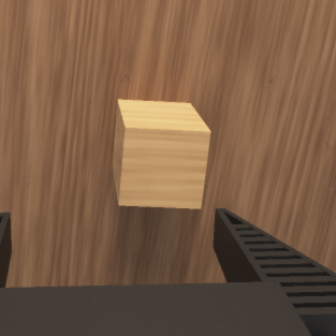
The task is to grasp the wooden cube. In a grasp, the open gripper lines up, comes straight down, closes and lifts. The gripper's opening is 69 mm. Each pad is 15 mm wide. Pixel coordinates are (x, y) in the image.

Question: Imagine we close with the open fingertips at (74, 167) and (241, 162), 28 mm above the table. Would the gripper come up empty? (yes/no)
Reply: no
